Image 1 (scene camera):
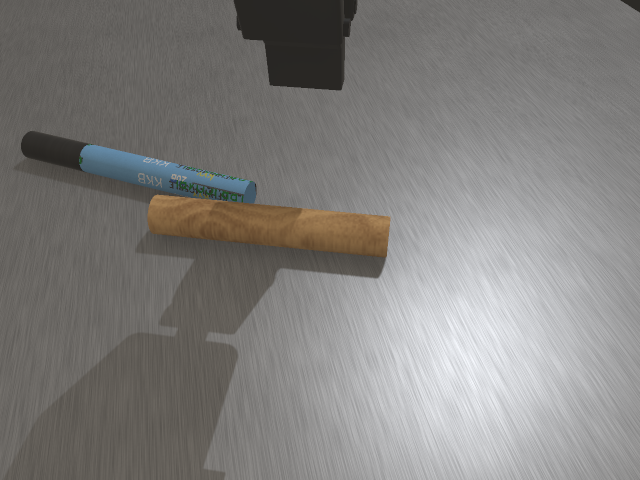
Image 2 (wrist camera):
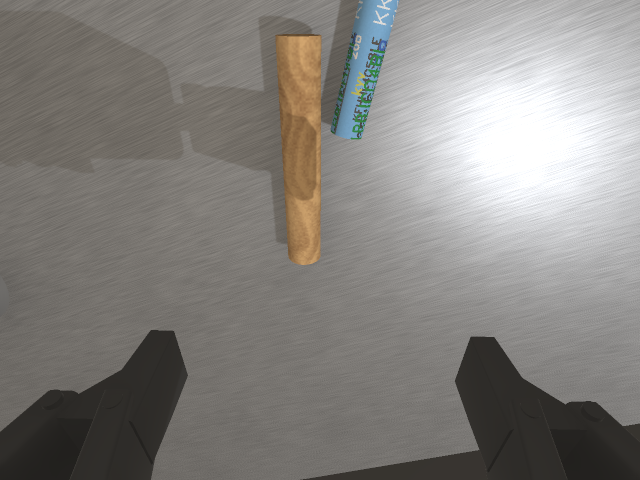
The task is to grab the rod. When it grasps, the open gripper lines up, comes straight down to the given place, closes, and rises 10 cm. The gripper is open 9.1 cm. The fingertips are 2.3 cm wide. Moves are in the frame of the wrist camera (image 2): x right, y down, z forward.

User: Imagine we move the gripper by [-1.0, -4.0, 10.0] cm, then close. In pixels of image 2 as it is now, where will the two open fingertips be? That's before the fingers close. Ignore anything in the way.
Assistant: [229, 235] and [378, 237]

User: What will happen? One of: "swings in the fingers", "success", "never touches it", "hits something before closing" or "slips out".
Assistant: success
